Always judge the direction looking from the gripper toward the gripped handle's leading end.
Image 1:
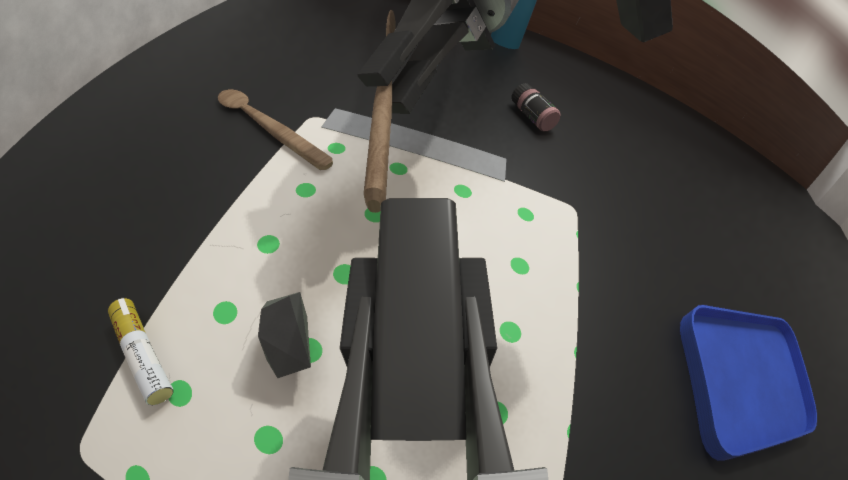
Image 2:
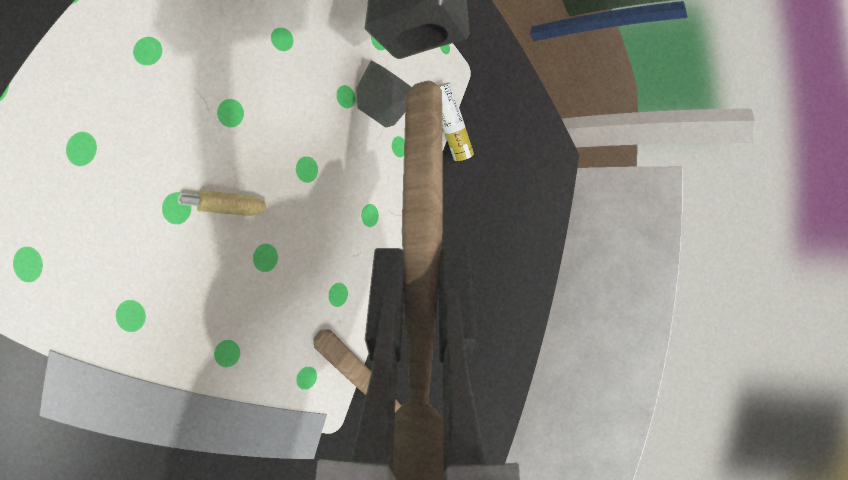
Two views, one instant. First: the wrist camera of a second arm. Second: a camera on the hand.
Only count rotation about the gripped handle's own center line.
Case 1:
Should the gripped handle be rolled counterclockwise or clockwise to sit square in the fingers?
Clockwise
